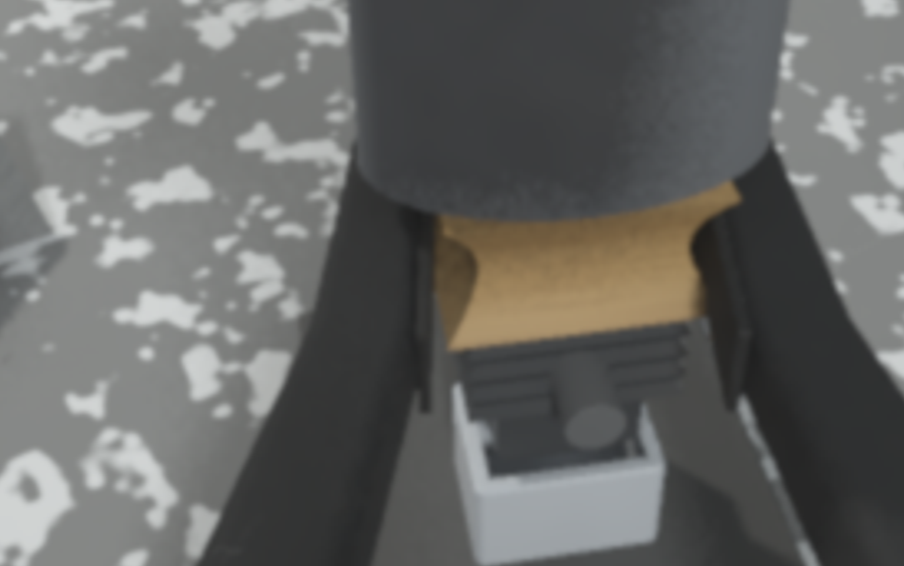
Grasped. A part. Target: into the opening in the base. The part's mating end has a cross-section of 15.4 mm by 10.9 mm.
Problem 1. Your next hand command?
It's lined up and straight, so push it straight in.
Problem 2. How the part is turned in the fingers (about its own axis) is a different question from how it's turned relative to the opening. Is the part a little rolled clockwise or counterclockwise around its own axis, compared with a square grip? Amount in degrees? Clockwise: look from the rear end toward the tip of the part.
9° counterclockwise
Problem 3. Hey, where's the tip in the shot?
[555, 421]
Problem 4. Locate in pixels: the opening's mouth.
[556, 422]
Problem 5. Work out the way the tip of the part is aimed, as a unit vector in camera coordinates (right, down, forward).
[0.01, 0.81, 0.59]
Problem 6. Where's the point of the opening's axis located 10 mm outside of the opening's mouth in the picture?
[559, 358]
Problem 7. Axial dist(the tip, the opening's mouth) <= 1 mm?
yes
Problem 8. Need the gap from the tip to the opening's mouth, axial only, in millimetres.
0.7
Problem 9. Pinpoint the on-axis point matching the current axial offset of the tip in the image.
[556, 418]
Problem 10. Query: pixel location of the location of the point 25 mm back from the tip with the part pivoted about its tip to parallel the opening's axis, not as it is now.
[563, 247]
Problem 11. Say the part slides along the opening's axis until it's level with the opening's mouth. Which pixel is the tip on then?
[555, 425]
